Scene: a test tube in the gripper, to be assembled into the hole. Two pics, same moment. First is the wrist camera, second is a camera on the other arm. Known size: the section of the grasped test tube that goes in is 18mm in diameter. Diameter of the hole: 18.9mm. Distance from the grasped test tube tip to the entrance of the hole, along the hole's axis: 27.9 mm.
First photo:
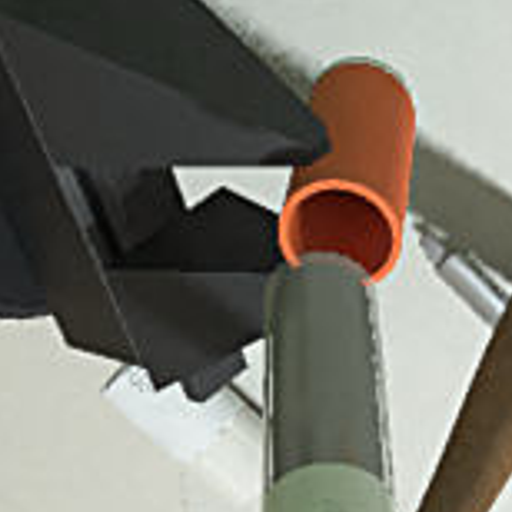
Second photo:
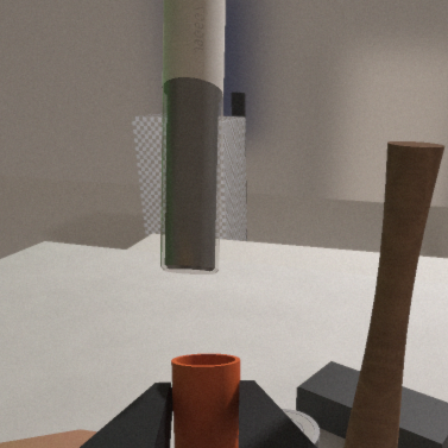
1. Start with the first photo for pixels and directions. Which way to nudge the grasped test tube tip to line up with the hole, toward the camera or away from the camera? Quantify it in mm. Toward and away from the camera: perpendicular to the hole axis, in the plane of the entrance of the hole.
away, 4.4 mm

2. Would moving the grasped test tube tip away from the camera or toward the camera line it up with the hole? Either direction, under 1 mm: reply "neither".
away

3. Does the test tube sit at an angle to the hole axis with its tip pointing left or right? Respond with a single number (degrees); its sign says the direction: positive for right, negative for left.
-7

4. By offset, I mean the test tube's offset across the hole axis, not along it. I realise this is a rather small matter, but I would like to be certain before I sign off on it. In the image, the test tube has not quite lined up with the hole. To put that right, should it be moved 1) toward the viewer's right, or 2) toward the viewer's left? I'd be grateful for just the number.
1

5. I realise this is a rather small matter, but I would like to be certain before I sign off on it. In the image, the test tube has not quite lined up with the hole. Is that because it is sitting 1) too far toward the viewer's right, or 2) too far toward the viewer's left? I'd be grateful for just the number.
2
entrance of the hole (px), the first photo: (340, 237)
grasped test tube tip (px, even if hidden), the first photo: (321, 298)
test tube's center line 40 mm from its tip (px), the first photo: (327, 451)
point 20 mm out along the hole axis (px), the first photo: (329, 296)
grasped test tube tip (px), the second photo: (190, 271)
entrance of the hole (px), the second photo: (206, 359)
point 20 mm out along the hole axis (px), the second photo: (205, 297)
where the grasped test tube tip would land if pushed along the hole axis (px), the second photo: (192, 359)
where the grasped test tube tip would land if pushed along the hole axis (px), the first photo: (337, 213)
